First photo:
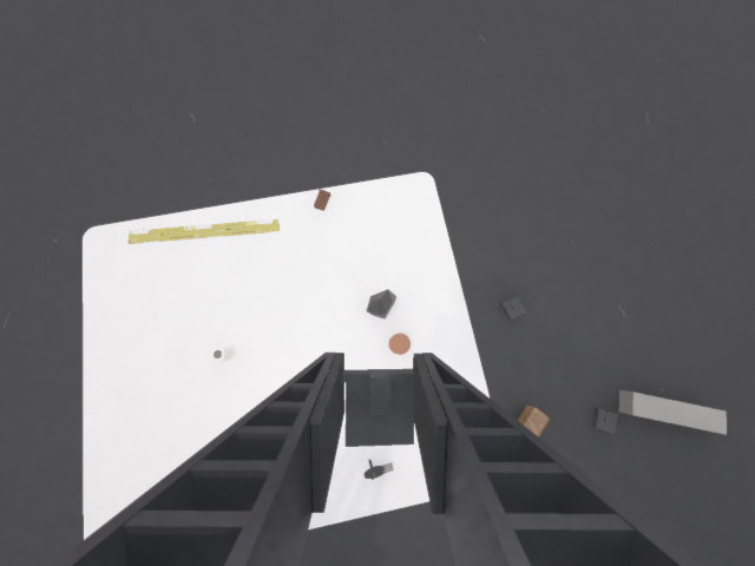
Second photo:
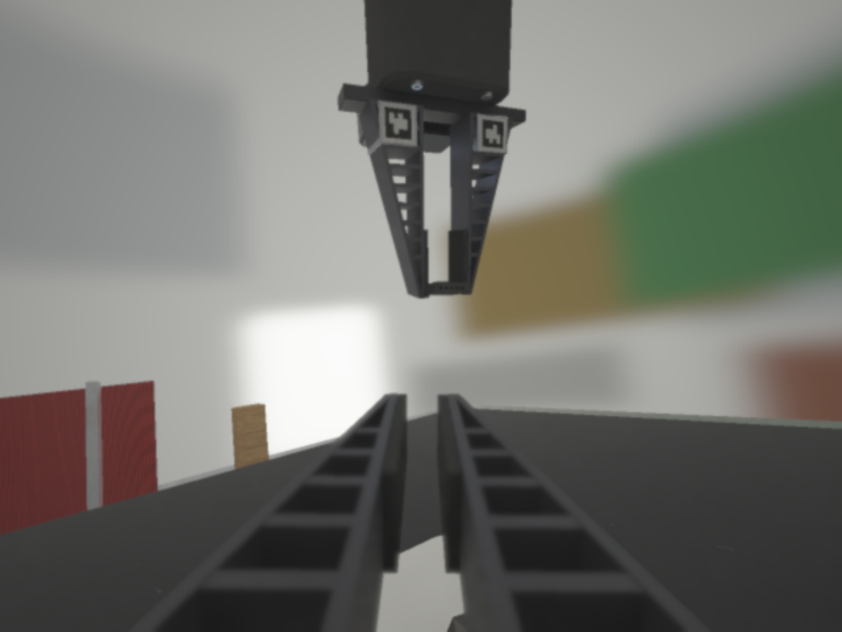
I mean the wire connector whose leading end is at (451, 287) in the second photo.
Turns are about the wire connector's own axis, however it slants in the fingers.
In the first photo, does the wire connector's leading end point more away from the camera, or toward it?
Away
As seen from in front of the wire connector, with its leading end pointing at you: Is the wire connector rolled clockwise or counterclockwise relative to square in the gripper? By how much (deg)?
Clockwise, 4°
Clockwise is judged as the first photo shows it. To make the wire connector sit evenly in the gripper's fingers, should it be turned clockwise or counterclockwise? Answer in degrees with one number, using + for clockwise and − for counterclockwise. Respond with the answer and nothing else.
4
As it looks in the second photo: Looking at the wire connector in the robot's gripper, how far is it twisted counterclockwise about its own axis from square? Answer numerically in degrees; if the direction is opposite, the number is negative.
-4
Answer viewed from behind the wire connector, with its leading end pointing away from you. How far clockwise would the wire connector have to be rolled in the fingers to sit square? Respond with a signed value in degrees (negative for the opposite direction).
4
